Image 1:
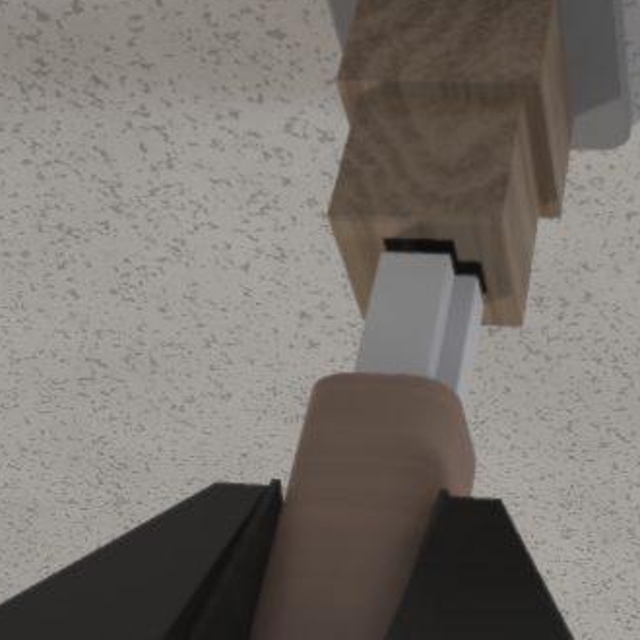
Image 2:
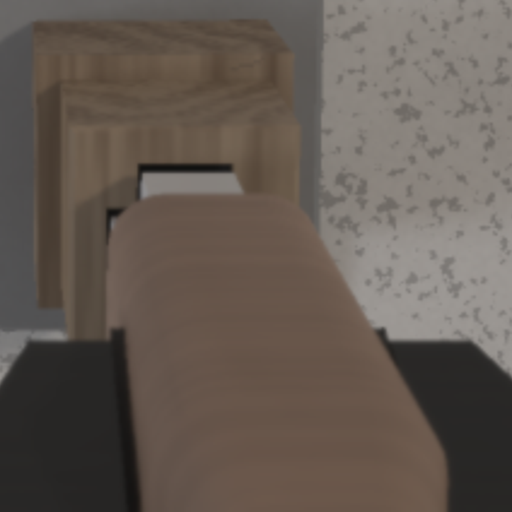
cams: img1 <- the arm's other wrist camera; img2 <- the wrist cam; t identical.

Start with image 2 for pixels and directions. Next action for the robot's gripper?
It's lined up and straight, so slide it straight in.
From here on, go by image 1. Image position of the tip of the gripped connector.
(425, 287)
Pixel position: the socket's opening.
(427, 275)
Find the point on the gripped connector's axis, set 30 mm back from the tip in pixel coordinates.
(366, 577)
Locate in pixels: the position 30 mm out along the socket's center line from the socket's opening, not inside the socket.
(369, 561)
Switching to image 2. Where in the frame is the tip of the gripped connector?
(186, 250)
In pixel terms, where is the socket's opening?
(184, 242)
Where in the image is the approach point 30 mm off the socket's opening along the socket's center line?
(238, 404)
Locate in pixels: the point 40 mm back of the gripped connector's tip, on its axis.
(267, 494)
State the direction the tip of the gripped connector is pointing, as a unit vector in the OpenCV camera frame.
[0.00, -0.14, 0.99]
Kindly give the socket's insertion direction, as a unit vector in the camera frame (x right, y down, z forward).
[0.00, -0.14, 0.99]
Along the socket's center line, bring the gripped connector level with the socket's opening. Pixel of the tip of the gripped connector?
(184, 243)
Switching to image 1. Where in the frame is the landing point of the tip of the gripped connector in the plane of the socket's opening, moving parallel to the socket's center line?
(427, 275)
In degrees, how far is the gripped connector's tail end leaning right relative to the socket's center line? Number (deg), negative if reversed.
0
